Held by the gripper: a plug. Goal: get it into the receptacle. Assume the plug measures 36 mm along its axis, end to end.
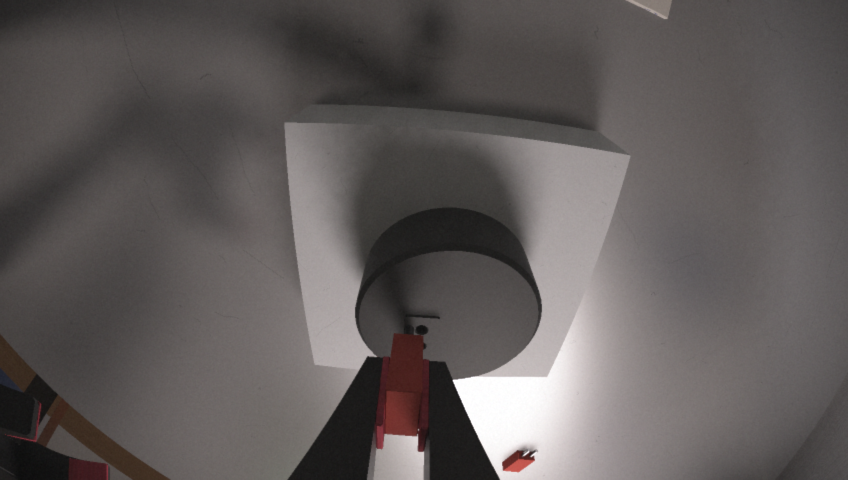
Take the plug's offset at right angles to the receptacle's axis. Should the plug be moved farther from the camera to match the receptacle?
Yes
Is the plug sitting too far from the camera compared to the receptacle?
No
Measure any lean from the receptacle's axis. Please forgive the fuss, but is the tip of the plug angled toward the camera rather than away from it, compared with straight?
No
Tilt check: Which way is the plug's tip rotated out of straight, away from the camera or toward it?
The tip is rotated 13° away from the camera.
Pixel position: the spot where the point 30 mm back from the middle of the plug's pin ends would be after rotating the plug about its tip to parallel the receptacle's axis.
[403, 414]
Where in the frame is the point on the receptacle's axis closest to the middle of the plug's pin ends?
[420, 341]
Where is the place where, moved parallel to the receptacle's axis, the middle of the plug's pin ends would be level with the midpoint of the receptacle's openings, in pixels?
[408, 335]
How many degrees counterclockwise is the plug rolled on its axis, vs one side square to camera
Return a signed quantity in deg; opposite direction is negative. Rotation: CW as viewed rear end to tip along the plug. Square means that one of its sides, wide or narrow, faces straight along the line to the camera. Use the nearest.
+1
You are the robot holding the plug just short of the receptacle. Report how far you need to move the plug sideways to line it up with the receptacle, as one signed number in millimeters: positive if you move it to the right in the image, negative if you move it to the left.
+4.0 mm
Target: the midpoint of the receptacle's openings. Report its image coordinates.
[420, 338]
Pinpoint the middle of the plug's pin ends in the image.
[408, 338]
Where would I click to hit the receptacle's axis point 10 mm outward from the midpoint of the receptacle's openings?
[419, 360]
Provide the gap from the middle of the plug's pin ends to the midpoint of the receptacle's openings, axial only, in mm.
1.4 mm
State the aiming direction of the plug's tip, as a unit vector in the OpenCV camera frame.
[0.01, -0.32, 0.95]
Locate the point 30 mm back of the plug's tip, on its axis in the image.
[403, 399]
